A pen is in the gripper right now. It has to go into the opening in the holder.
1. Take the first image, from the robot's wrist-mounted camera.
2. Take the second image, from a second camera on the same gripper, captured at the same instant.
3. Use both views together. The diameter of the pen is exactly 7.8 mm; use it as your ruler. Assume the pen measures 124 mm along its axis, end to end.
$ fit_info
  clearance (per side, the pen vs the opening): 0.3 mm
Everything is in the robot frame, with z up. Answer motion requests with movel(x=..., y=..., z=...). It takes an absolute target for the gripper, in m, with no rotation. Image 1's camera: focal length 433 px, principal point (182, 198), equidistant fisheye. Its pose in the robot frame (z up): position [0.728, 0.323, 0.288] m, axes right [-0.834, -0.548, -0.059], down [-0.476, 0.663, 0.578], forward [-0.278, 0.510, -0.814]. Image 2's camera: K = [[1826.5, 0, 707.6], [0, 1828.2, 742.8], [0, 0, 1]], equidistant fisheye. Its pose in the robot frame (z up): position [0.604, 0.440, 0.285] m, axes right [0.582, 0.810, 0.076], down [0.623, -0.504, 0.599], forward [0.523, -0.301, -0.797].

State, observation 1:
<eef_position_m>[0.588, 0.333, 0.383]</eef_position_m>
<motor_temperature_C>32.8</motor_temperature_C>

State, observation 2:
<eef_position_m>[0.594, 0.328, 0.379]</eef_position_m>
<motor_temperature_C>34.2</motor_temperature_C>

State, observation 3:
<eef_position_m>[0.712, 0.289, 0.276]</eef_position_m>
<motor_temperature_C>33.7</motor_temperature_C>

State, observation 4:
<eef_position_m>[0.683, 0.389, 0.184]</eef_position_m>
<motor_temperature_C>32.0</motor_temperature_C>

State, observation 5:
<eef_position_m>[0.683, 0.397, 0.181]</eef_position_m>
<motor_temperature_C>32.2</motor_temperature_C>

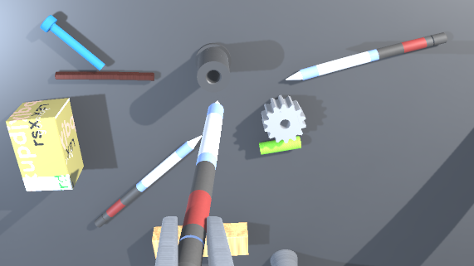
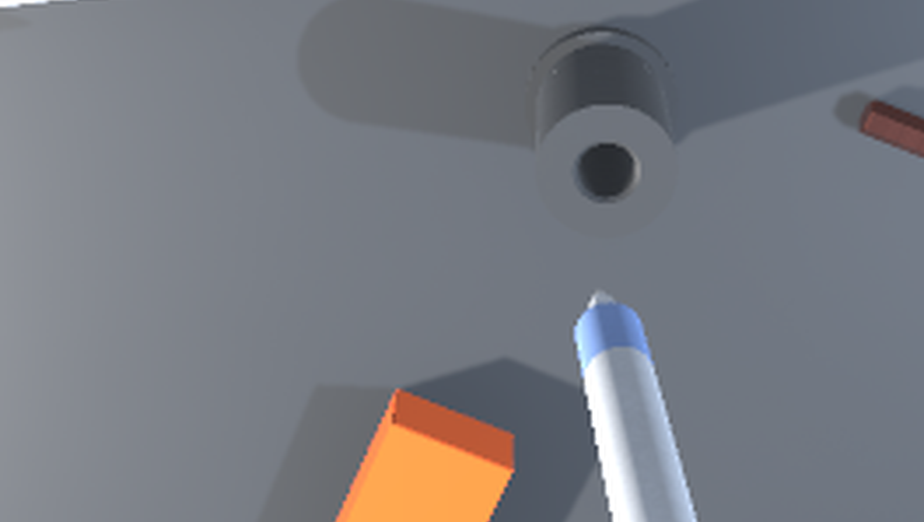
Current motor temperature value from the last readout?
32.2 C
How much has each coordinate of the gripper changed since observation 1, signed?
[0.095, 0.064, -0.202]
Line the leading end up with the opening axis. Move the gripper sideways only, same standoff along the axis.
movel(x=0.684, y=0.399, z=0.181)
